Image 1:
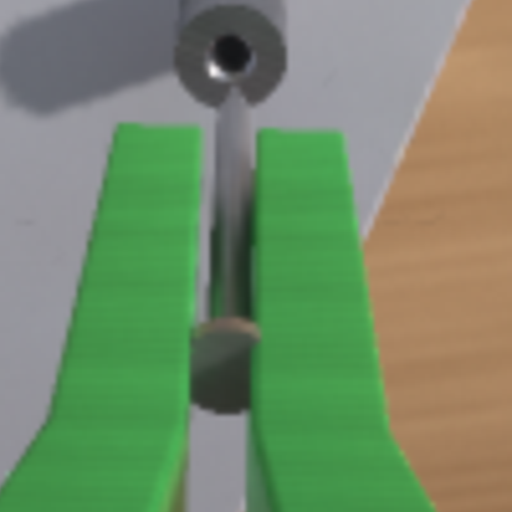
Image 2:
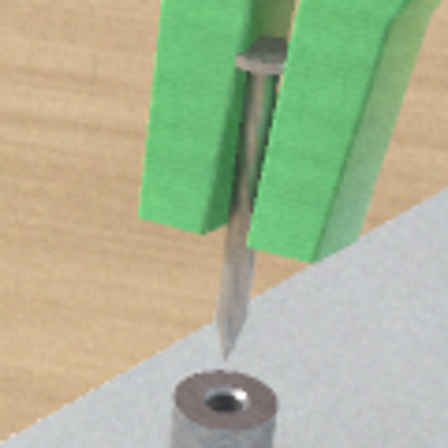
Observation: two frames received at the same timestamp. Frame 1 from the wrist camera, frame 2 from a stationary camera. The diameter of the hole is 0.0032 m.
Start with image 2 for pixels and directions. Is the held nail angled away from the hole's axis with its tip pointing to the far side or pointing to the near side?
near side
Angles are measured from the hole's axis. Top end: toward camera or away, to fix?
toward
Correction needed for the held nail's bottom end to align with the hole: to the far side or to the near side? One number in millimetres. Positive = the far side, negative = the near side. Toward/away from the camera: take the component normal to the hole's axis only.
-0.4
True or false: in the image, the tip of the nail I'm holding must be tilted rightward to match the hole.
True
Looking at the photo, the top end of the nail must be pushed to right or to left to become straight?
left
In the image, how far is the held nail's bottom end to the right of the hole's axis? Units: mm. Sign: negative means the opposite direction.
-0.4
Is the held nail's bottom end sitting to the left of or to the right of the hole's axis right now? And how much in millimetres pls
0.4 mm left
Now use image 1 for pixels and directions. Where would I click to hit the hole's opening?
(230, 57)
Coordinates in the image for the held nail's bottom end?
(235, 85)
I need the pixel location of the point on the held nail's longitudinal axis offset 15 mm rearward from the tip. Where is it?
(232, 213)
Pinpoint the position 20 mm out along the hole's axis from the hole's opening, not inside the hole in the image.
(224, 197)
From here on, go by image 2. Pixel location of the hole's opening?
(225, 399)
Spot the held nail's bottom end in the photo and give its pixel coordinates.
(225, 358)
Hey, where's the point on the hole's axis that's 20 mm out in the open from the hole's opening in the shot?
(245, 205)
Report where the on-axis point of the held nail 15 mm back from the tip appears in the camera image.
(246, 204)
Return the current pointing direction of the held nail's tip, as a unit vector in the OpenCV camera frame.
[-0.05, 0.89, 0.45]
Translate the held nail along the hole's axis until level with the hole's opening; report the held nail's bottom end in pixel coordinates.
(221, 396)
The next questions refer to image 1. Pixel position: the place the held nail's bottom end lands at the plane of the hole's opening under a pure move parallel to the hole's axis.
(236, 60)
